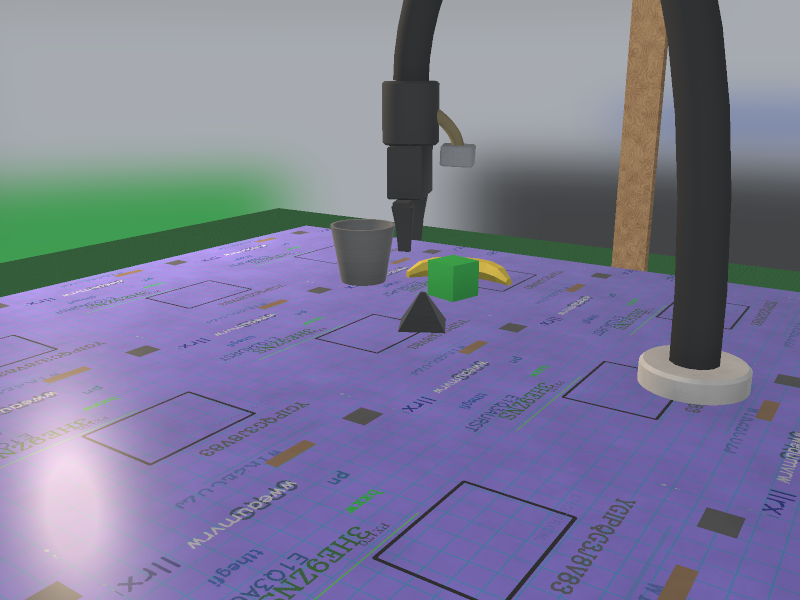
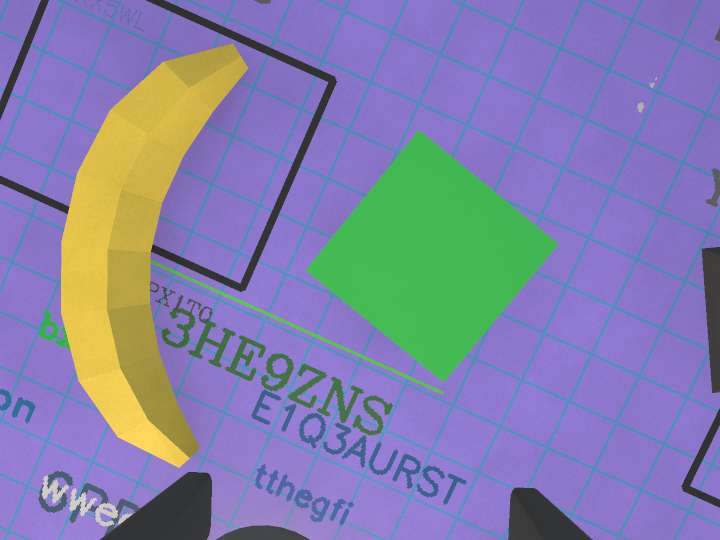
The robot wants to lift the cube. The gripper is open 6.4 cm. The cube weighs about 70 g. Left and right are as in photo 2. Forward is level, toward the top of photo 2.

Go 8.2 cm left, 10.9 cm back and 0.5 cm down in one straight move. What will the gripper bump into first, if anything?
The cup
